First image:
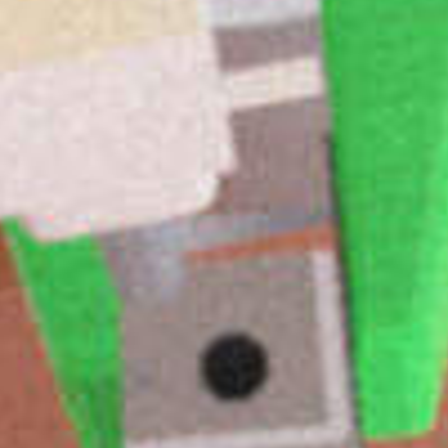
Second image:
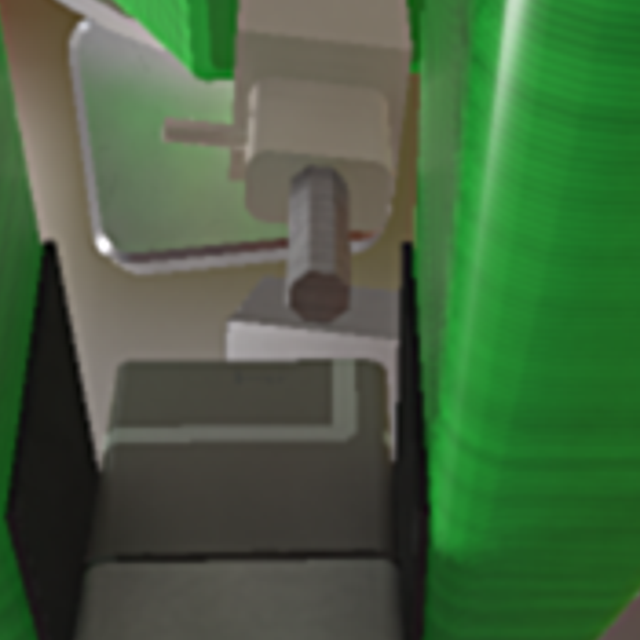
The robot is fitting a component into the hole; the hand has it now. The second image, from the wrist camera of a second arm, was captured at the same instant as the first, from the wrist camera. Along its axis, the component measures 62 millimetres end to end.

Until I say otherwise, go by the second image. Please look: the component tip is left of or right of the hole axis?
right
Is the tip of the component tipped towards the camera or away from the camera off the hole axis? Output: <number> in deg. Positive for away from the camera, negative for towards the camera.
-2
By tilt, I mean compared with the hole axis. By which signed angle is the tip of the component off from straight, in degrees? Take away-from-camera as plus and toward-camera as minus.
-2°
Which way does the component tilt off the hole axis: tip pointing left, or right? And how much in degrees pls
0°
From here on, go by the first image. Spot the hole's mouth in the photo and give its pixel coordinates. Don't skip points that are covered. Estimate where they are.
(234, 367)
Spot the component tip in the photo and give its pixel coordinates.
(147, 271)
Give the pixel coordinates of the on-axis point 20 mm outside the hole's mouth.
(206, 260)
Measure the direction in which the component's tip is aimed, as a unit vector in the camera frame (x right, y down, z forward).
[0.08, 0.57, 0.82]
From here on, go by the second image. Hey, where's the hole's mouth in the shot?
(257, 465)
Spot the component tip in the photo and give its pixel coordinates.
(319, 297)
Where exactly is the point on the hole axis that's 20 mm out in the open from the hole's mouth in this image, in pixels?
(263, 289)
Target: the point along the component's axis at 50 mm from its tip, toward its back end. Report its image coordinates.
(317, 23)
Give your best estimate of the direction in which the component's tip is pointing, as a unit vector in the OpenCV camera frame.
[0.10, 0.63, -0.77]
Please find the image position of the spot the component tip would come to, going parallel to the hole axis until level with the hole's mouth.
(320, 462)
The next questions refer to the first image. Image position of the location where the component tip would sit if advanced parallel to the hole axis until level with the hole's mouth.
(179, 370)
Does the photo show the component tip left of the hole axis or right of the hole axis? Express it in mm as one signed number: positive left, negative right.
3.8
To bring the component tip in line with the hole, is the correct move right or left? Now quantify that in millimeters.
right, 3.8 mm
